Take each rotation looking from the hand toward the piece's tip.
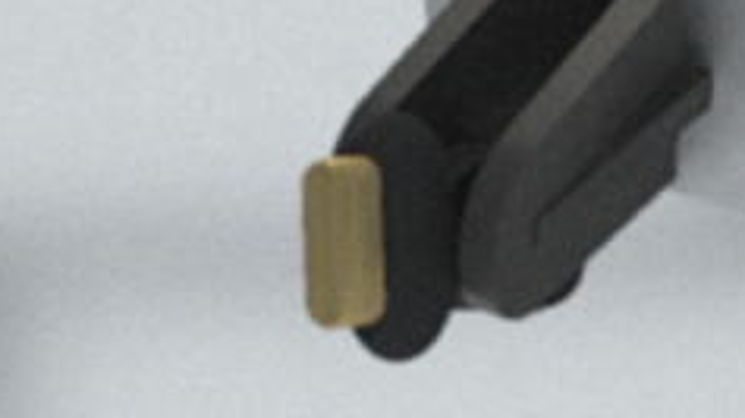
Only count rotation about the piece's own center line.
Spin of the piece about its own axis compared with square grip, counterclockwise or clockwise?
Clockwise
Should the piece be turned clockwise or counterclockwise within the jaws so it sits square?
Counterclockwise
